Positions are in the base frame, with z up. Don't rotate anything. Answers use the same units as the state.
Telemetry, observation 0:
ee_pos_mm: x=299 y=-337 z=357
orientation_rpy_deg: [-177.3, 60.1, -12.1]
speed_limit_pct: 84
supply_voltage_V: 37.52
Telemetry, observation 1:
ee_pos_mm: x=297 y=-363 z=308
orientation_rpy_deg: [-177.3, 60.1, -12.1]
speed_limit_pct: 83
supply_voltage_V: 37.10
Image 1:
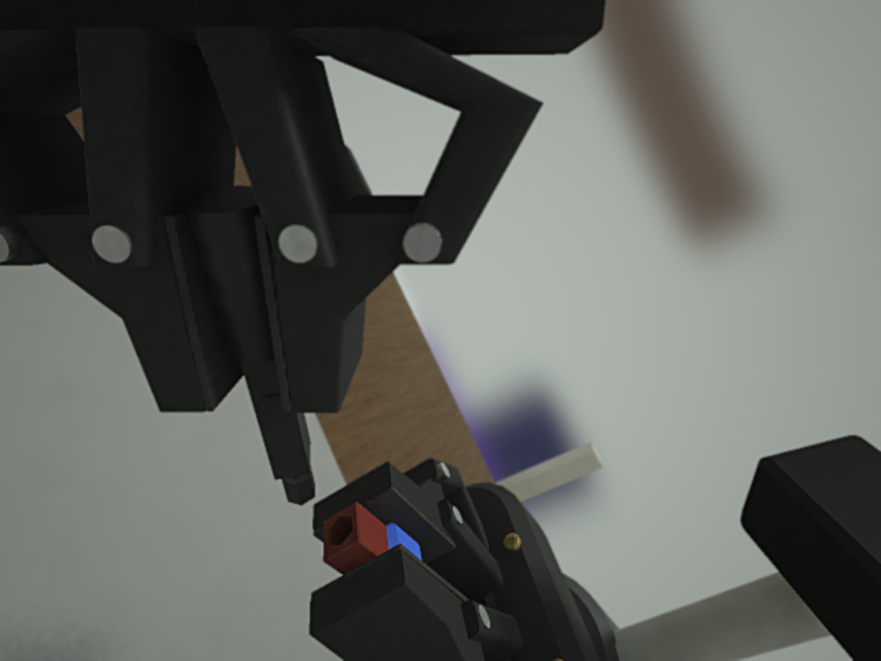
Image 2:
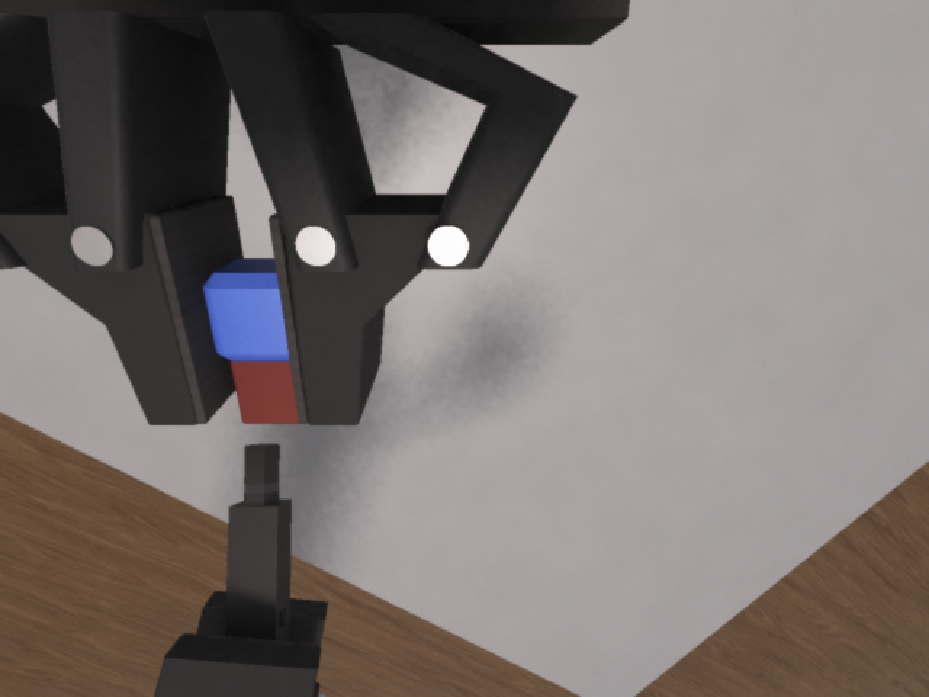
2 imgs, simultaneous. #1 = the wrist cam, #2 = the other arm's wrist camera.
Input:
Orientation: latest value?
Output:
[-177.3, 60.1, -12.1]

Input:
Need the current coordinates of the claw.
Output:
x=297 y=-363 z=308

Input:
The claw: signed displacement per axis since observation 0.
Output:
x=-2 y=-26 z=-49

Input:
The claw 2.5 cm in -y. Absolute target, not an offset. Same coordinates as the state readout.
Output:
x=297 y=-388 z=308
